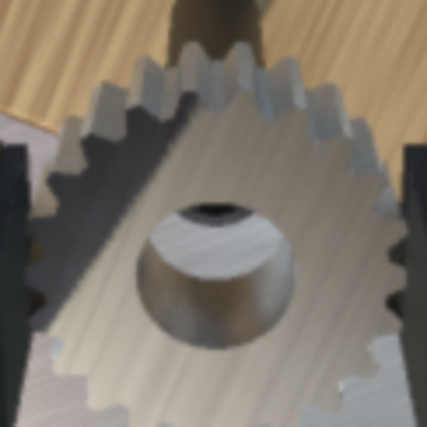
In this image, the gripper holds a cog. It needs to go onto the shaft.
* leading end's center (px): (215, 212)
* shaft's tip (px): (215, 178)
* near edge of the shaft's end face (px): (215, 139)
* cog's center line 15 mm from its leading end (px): (215, 276)
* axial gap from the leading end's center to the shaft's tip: 3.7 mm
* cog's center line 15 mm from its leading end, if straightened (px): (215, 280)
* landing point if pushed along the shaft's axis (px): (215, 197)
